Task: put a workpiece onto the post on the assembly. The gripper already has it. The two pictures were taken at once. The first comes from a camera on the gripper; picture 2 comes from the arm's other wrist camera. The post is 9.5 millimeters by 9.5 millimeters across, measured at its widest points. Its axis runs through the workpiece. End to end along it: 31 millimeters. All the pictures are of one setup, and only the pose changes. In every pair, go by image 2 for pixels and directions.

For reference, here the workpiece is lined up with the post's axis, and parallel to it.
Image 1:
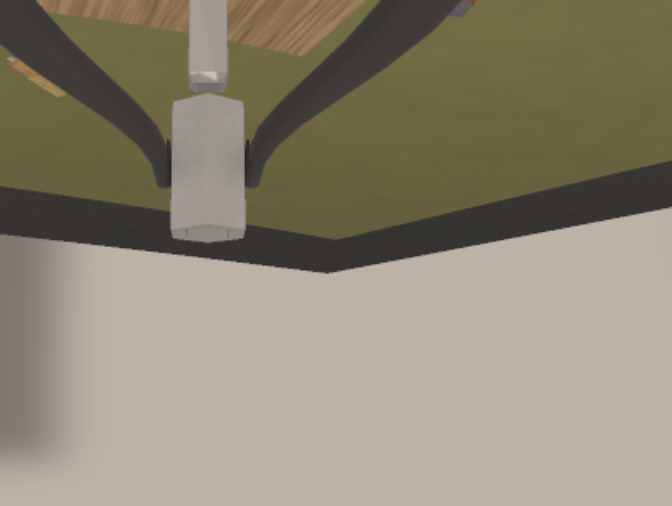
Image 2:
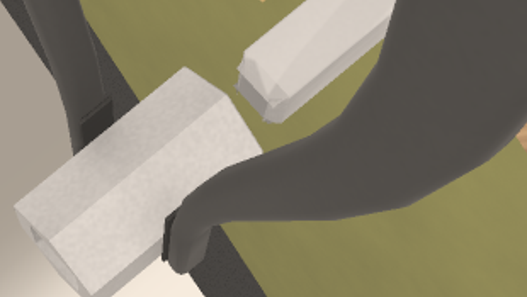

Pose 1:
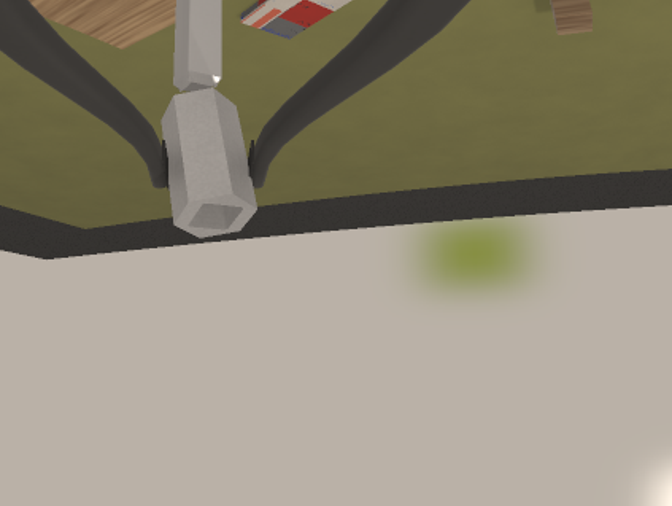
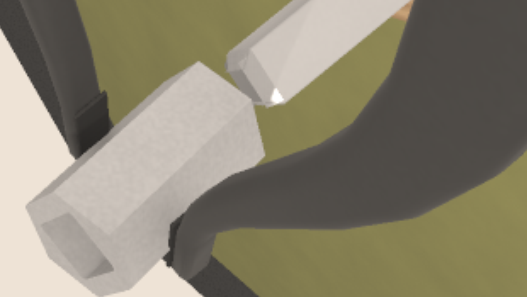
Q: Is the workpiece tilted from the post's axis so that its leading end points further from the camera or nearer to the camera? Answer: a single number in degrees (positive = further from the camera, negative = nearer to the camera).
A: 19
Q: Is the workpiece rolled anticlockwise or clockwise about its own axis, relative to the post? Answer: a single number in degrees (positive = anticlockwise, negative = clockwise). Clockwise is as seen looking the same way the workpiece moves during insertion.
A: 4
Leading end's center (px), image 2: (215, 116)
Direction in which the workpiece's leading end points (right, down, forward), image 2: [0.64, -0.67, 0.38]

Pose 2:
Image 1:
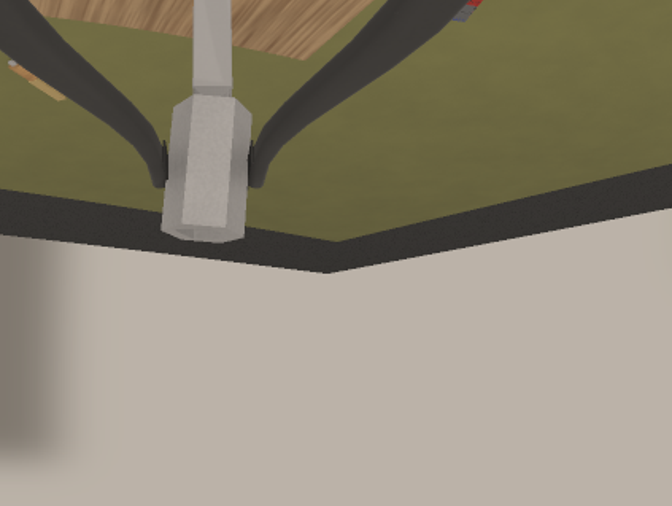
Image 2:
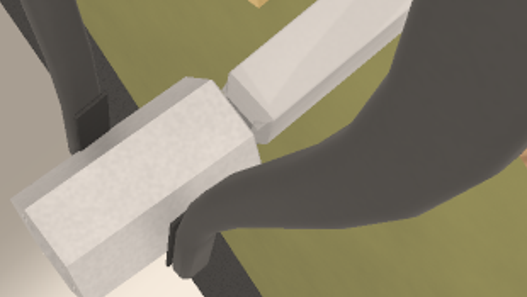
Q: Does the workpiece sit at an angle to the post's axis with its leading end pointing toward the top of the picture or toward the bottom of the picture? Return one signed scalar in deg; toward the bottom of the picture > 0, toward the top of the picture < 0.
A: 4
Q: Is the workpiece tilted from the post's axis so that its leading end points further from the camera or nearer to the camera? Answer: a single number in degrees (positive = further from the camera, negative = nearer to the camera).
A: -1
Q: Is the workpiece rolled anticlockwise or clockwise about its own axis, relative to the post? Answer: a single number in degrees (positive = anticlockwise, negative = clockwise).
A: 28
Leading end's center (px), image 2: (227, 127)
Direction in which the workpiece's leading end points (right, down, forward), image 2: [0.81, -0.58, 0.08]

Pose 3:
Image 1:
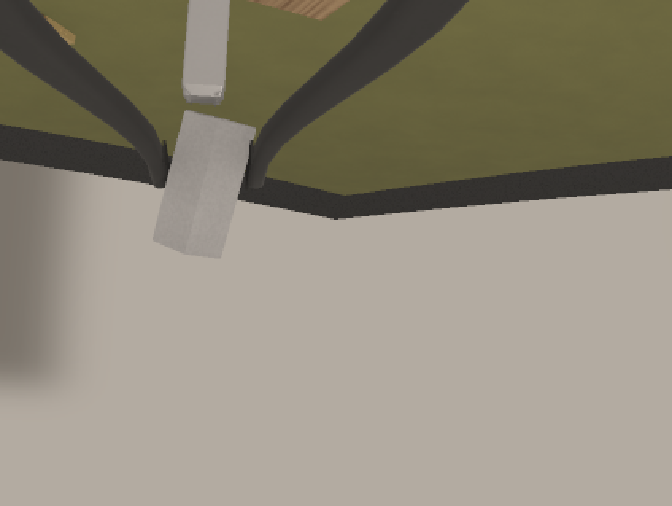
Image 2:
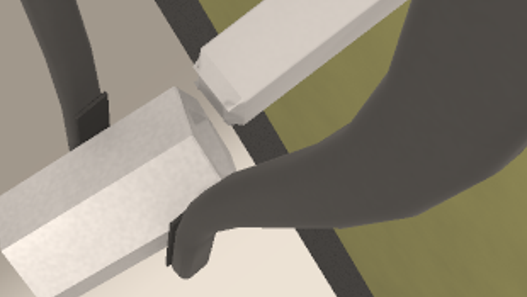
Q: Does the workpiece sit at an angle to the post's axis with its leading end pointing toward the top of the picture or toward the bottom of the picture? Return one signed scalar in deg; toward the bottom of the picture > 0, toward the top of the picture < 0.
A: 6
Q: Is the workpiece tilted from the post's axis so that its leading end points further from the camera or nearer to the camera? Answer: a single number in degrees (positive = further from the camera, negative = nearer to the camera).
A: -21
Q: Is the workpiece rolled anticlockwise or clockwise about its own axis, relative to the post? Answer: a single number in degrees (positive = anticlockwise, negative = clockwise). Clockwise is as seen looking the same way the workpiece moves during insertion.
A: 0
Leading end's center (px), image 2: (212, 144)
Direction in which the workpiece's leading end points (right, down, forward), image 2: [0.83, -0.43, -0.35]
